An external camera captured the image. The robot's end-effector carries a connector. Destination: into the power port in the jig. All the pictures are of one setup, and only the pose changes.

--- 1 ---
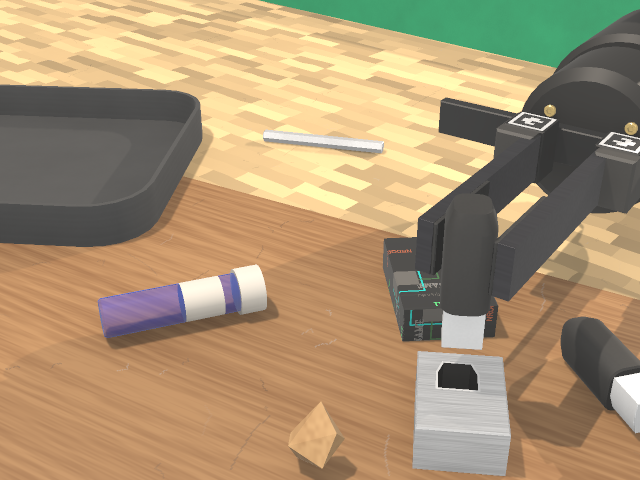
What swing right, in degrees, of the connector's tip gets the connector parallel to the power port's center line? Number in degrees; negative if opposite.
0

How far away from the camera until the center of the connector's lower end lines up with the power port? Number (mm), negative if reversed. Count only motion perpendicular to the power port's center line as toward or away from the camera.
0.0

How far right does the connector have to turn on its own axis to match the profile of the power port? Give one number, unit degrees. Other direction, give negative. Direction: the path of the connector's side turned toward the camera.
0

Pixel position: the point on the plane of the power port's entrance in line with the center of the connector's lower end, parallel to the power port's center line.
(457, 376)

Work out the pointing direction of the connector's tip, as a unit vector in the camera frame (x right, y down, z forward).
[0.01, 0.87, 0.50]

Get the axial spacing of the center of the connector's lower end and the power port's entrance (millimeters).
17.3 mm

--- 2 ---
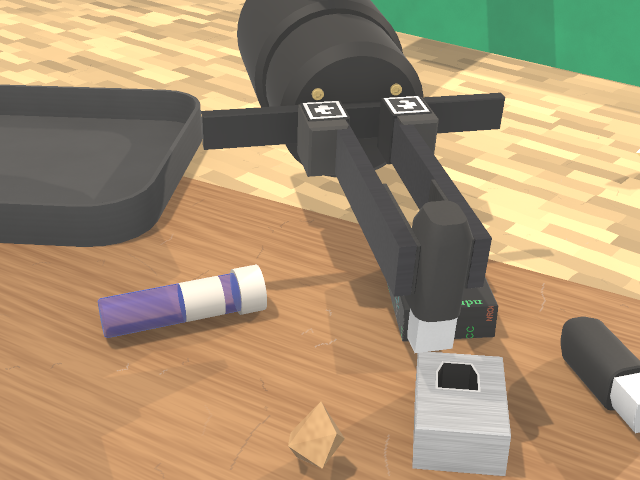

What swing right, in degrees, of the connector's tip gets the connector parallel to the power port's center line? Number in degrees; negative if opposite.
+3

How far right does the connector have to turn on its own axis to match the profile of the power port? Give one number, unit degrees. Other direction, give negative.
-20

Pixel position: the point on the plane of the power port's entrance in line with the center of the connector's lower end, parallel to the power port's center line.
(424, 372)

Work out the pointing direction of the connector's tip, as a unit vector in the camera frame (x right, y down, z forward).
[-0.04, 0.83, 0.56]

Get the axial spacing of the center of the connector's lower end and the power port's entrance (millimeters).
15.3 mm

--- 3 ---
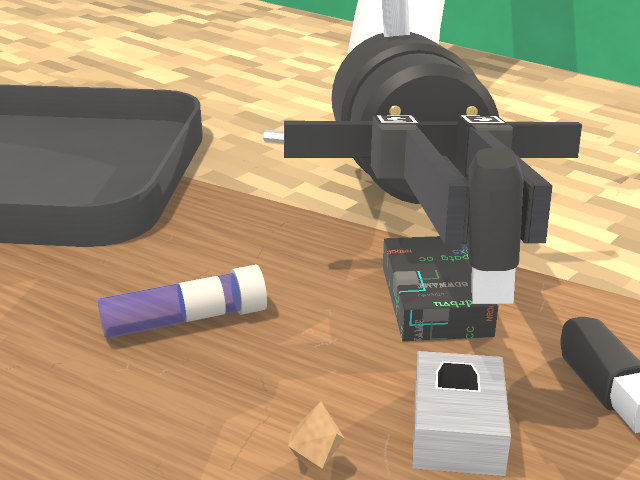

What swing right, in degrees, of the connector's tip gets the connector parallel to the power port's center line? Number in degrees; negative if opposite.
-4

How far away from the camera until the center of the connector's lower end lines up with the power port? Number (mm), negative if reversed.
-9.6

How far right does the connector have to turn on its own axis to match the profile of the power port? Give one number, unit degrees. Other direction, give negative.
-1

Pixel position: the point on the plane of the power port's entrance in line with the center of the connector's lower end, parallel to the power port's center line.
(483, 362)

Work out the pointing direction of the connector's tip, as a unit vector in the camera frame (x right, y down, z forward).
[0.08, 0.84, 0.53]

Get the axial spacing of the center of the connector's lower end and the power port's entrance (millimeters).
30.8 mm

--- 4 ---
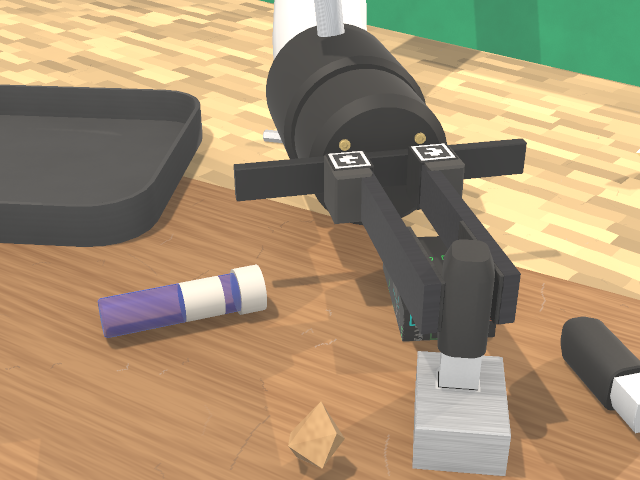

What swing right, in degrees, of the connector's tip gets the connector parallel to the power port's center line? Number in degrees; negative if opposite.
0

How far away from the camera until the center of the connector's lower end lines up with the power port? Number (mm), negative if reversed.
0.0

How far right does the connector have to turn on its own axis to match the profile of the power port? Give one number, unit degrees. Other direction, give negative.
0

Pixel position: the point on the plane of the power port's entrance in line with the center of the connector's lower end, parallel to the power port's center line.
(457, 376)

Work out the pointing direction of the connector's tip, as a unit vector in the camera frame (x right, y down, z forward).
[0.00, 0.87, 0.50]

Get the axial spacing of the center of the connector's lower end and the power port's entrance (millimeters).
0.2 mm

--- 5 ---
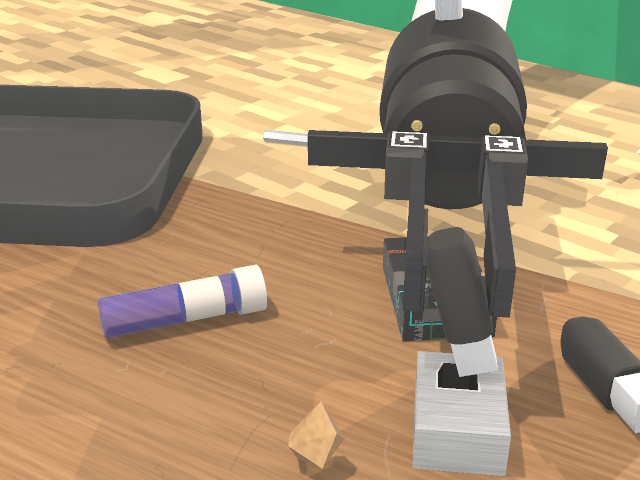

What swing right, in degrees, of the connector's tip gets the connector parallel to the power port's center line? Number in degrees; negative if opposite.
-17

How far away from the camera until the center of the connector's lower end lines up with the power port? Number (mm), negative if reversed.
-6.6

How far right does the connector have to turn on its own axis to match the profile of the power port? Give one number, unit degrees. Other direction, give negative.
0

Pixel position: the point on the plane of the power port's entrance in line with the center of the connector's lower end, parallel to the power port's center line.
(477, 367)

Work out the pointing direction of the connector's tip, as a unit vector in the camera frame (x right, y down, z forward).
[0.28, 0.86, 0.42]

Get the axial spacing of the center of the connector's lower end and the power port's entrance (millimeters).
2.1 mm

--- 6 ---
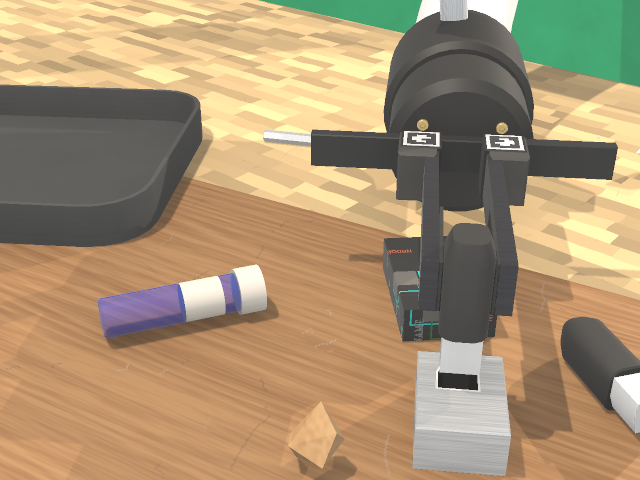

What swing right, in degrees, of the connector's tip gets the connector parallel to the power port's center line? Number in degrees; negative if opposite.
0

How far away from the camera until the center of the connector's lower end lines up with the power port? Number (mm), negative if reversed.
0.0

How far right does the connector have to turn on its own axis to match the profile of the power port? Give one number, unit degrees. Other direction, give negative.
0

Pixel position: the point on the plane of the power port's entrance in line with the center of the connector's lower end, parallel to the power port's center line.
(457, 376)

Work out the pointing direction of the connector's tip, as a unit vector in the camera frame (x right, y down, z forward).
[0.00, 0.87, 0.50]

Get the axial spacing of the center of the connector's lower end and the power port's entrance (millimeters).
6.4 mm

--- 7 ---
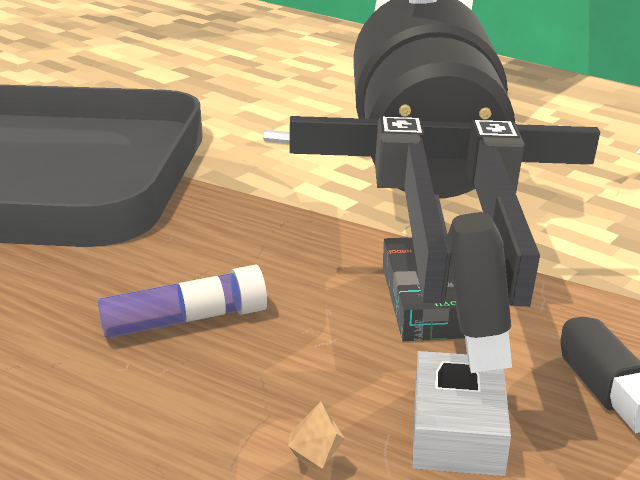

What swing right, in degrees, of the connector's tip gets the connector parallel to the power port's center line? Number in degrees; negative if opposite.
-11

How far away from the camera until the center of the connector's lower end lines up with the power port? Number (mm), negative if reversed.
+6.1

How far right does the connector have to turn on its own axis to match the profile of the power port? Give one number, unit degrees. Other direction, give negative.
-6

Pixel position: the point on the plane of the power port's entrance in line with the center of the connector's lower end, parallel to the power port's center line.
(484, 390)

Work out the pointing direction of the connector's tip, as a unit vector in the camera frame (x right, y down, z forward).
[0.18, 0.89, 0.42]

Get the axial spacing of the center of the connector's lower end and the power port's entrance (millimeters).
13.7 mm

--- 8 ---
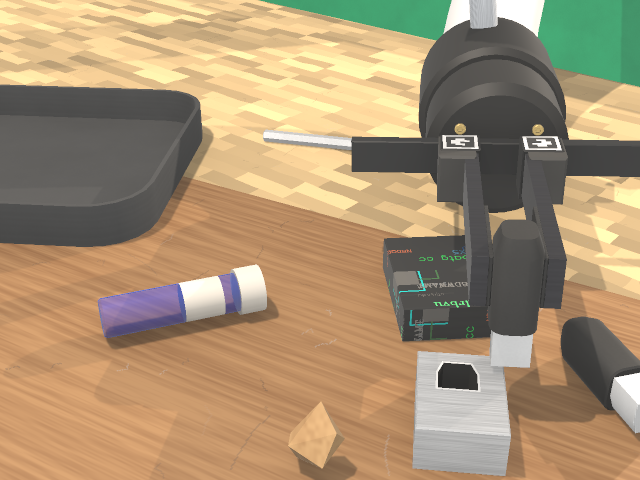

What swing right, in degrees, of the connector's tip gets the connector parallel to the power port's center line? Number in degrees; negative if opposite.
-2

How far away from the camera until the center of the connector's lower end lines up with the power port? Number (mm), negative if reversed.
-11.9

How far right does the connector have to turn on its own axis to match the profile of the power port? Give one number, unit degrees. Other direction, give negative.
0

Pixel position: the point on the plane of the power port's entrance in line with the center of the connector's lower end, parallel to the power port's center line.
(507, 362)

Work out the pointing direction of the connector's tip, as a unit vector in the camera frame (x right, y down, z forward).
[0.03, 0.88, 0.48]

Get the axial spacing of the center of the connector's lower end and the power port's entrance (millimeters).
3.2 mm
